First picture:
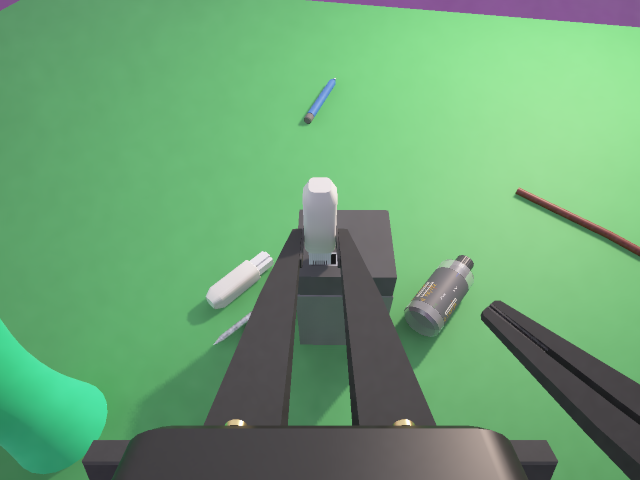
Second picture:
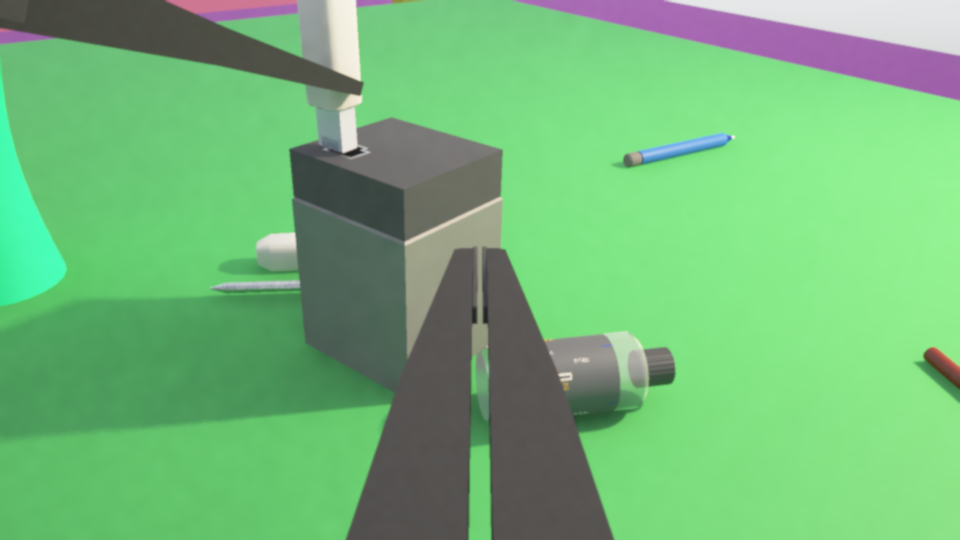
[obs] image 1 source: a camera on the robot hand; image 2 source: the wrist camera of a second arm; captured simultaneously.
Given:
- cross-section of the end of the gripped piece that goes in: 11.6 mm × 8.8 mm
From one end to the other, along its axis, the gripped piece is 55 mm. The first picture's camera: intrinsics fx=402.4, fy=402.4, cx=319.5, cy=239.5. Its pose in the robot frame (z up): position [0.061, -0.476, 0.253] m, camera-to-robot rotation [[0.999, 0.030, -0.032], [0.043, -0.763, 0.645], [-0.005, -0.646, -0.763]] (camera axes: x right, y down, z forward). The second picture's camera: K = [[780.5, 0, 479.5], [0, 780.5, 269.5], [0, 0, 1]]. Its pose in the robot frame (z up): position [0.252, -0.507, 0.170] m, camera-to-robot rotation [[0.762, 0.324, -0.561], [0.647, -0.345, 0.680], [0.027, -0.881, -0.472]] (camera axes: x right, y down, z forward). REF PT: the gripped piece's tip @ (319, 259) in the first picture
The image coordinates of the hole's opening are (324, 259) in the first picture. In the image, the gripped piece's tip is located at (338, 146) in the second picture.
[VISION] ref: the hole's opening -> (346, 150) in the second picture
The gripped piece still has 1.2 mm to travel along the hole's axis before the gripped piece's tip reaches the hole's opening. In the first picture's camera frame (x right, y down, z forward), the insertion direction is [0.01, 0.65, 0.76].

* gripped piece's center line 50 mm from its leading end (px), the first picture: (319, 193)
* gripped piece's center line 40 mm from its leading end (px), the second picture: (328, 25)
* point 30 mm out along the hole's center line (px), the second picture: (341, 61)
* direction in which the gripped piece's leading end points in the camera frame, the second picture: [-0.01, 0.87, 0.50]
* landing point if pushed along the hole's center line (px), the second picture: (338, 150)
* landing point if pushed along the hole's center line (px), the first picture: (320, 261)
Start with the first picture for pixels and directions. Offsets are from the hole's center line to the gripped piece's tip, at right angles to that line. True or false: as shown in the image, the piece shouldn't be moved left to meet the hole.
True
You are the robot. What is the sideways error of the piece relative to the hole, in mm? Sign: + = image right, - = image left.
-2.6 mm
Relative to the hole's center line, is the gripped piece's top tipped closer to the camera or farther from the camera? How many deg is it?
closer, 2°
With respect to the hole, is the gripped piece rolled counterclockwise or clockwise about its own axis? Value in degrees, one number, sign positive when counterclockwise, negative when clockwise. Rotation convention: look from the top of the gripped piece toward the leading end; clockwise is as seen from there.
+1
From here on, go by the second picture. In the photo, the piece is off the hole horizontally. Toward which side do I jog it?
The right side
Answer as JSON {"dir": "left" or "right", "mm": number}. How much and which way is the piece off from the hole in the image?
{"dir": "left", "mm": 2.7}
